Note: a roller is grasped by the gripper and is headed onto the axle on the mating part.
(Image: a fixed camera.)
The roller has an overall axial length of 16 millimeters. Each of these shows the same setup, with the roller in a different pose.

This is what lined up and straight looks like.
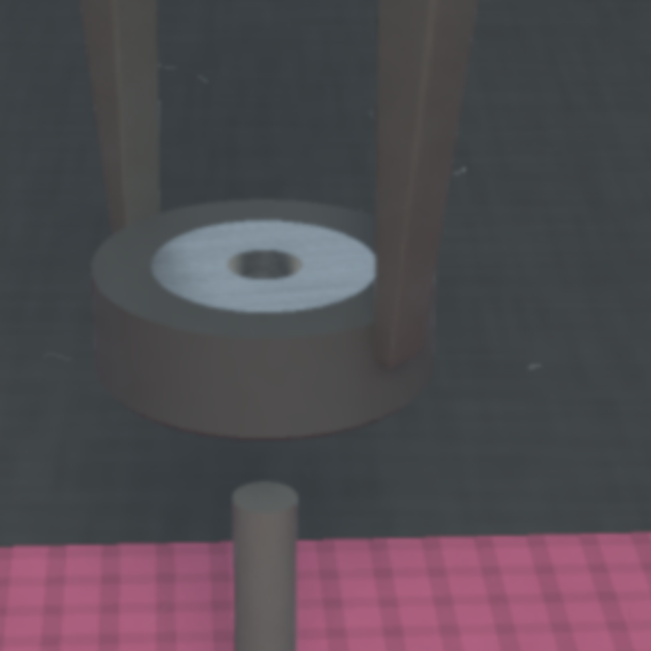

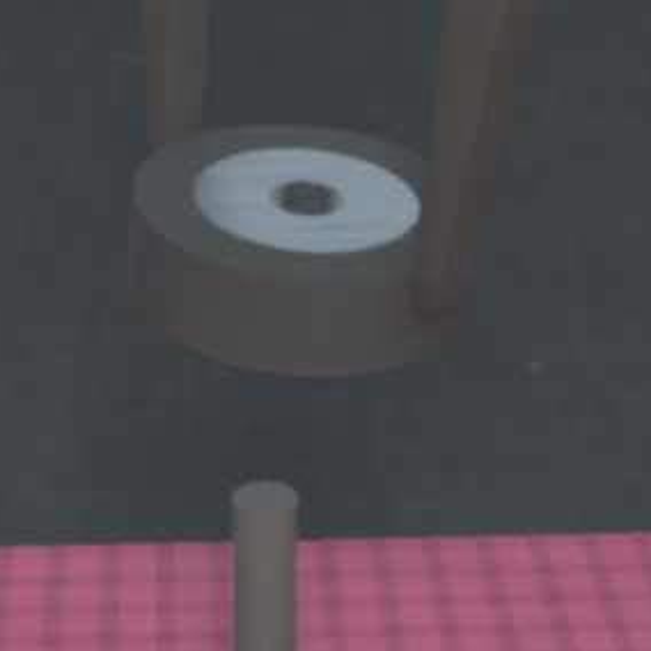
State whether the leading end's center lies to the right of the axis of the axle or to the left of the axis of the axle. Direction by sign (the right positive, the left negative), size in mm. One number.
4.7
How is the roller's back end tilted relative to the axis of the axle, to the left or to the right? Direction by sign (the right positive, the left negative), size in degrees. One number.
4
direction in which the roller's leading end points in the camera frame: [-0.09, 0.81, 0.58]

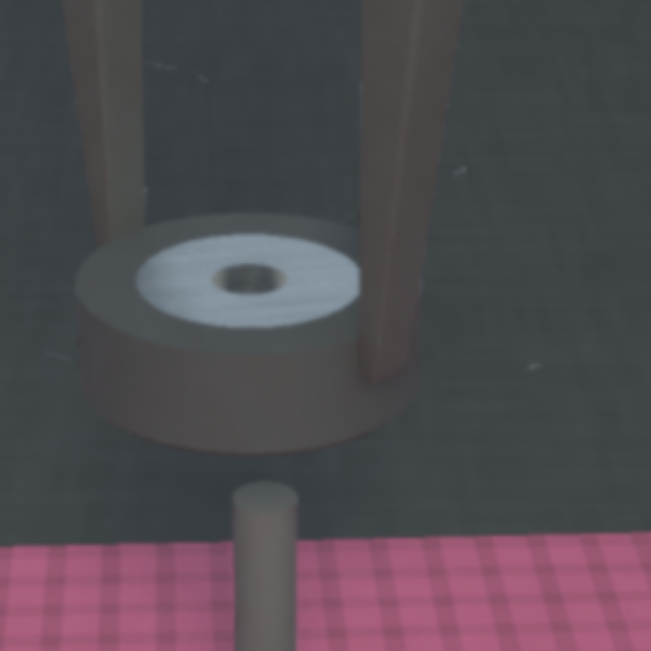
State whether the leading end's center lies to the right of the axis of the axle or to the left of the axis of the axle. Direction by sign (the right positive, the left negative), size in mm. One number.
-2.1
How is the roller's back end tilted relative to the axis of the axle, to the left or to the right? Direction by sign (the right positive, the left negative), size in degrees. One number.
0
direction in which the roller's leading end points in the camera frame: [-0.02, 0.86, 0.52]

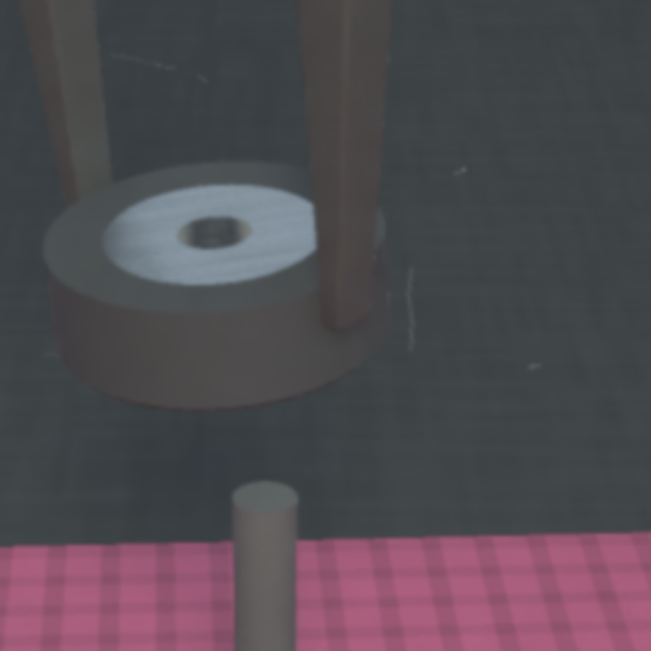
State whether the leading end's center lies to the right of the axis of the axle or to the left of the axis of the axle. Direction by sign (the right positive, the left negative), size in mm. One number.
-6.0
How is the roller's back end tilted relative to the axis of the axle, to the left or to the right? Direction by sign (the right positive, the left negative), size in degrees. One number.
-4
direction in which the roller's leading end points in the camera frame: [0.05, 0.82, 0.56]

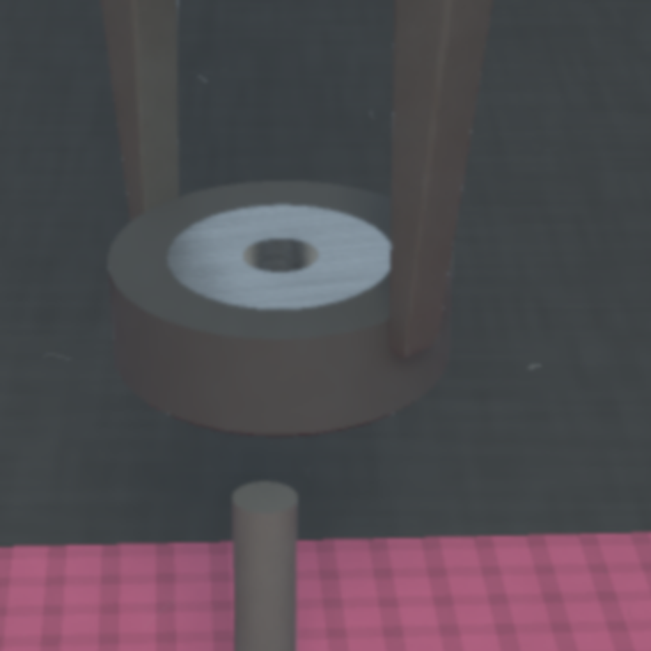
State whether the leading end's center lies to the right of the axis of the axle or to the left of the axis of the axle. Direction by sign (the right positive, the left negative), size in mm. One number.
2.5
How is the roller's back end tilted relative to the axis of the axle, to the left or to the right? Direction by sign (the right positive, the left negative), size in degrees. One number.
-1
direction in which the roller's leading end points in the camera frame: [0.00, 0.82, 0.57]

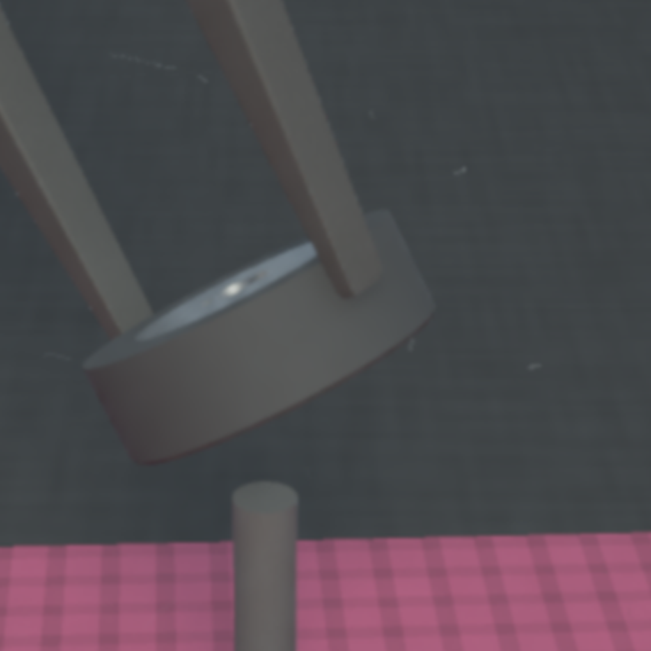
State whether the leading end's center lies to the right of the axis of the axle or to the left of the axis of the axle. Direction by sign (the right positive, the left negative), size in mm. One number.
2.9
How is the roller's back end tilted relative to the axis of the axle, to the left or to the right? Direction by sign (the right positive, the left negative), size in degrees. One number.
-27
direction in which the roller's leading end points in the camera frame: [0.44, 0.87, 0.23]

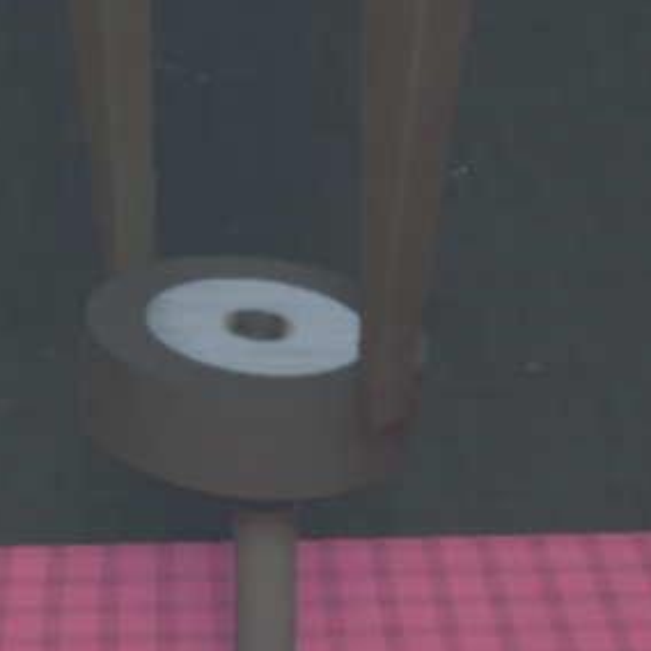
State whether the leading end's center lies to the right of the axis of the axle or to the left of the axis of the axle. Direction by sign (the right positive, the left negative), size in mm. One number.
-2.6
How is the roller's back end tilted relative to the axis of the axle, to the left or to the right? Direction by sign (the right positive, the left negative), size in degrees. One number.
6
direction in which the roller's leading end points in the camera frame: [-0.13, 0.86, 0.50]

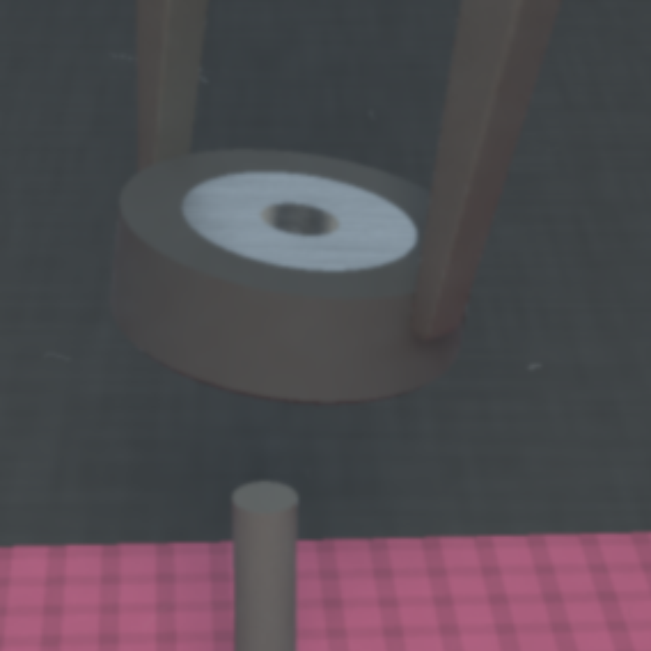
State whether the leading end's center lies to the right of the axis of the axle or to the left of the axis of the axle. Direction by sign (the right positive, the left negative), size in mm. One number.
3.0
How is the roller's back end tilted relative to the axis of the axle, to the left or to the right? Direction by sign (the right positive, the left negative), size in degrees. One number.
7
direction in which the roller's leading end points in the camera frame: [-0.14, 0.84, 0.52]
